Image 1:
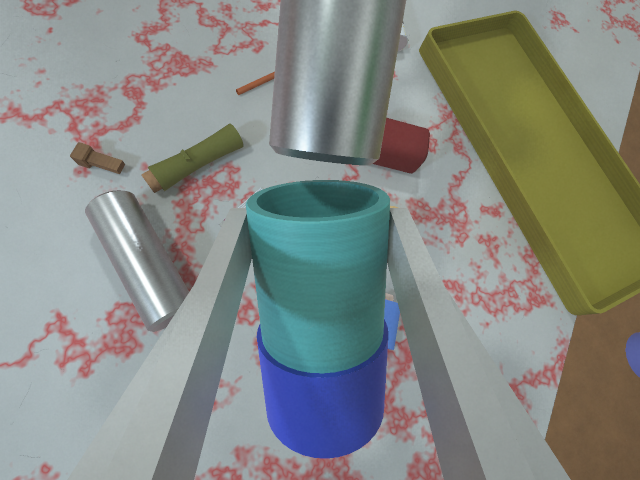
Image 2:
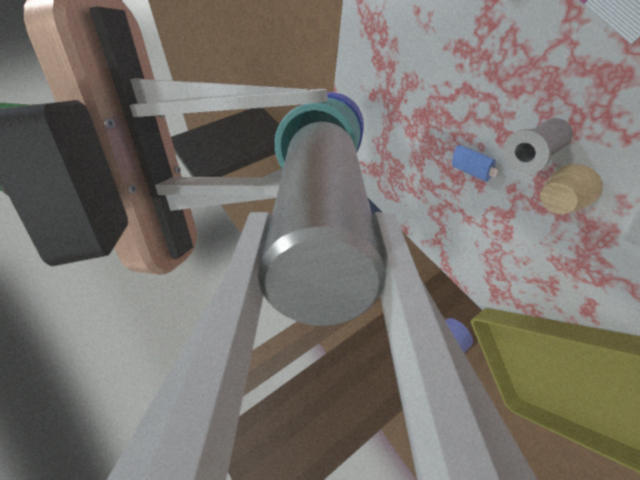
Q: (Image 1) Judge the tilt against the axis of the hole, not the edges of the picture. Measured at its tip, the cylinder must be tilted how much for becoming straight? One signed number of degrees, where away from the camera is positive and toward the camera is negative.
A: +7°
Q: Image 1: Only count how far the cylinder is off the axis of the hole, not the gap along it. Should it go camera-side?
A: Yes.
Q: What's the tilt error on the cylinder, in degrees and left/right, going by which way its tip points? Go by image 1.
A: 9° left
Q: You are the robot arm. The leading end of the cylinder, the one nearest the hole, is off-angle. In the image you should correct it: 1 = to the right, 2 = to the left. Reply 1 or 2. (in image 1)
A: 1
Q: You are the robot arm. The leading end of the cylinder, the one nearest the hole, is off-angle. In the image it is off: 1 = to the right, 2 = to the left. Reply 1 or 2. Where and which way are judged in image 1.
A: 2
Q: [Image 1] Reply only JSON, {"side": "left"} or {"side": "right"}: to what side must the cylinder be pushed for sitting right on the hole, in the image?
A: {"side": "left"}
